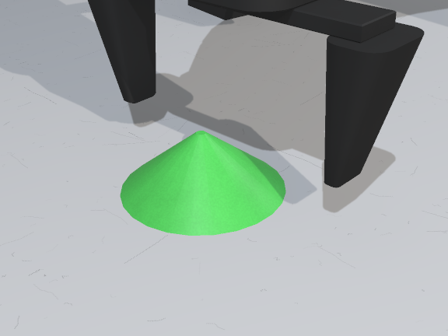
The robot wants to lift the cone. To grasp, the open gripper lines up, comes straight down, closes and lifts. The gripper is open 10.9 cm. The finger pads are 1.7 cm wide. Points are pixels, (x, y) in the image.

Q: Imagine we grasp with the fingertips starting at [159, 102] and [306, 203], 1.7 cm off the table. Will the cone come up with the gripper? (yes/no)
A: no
